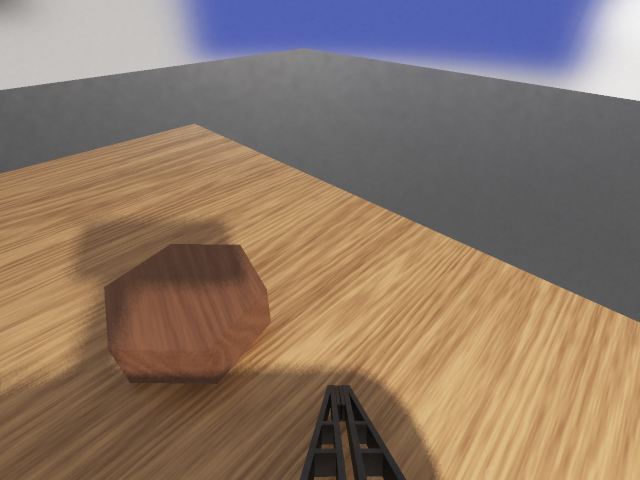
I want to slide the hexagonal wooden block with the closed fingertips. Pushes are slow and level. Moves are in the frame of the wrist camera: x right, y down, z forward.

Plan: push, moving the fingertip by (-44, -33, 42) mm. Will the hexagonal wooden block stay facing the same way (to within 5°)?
No.

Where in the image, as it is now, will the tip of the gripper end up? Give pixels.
(256, 298)

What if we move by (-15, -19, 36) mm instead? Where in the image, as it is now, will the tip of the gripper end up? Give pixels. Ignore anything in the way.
(306, 327)
